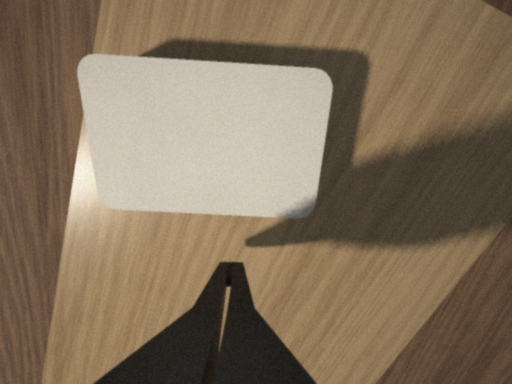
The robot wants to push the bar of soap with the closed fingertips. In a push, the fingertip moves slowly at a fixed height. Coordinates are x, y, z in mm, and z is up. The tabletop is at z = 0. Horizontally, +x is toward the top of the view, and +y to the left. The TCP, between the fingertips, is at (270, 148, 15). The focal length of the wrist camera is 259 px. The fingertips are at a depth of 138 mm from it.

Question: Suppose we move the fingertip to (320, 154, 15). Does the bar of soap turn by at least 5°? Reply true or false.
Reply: false

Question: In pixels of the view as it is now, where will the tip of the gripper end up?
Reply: (215, 174)

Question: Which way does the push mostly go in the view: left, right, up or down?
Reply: up

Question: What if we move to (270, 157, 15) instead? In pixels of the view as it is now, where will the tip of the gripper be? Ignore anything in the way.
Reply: (216, 264)

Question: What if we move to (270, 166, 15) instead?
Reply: (197, 264)

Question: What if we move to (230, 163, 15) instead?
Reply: (209, 321)
